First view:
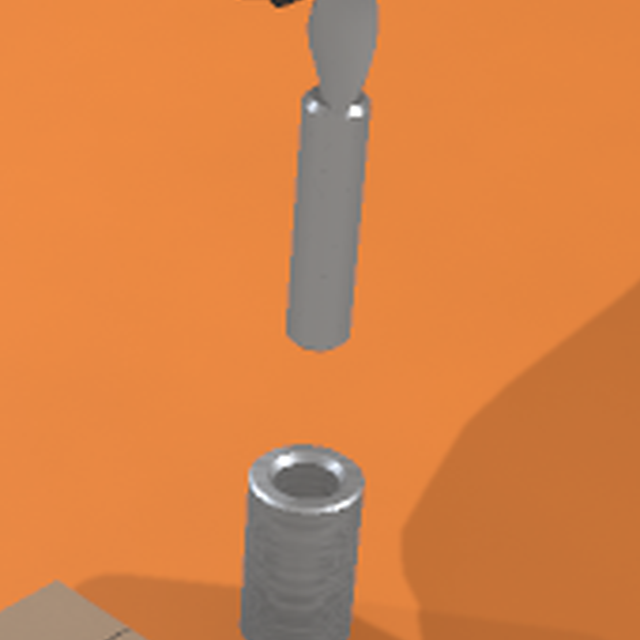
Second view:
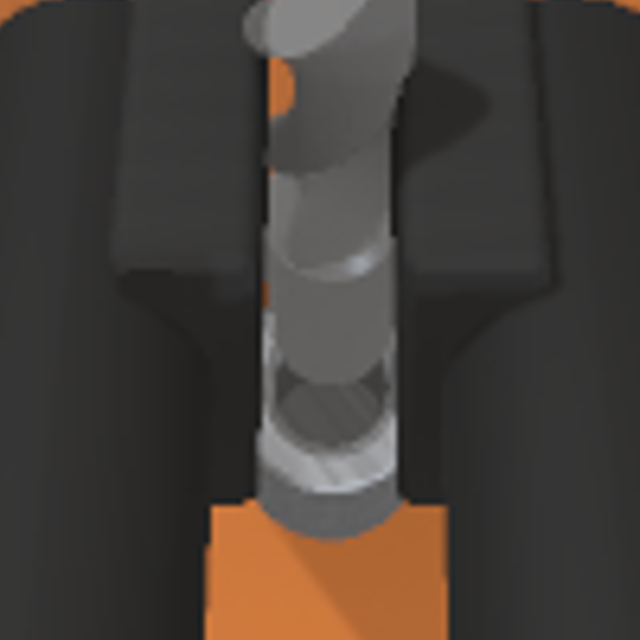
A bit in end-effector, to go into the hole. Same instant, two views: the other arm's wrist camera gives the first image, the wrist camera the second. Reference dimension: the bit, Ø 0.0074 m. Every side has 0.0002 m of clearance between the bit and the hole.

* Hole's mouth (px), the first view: [306, 476]
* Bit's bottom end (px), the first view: [317, 337]
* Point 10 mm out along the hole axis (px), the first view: [312, 405]
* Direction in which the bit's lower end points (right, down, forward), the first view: [-0.04, 0.72, 0.69]
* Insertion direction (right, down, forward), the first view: [-0.04, 0.72, 0.69]
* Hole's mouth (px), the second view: [331, 384]
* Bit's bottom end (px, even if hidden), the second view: [332, 325]
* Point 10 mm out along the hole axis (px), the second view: [331, 355]
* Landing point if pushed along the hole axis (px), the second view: [331, 385]
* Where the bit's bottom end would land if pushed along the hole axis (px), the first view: [306, 475]

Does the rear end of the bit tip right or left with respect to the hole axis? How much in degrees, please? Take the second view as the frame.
0 degrees

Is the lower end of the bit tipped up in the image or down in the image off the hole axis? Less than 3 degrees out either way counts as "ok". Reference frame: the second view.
ok
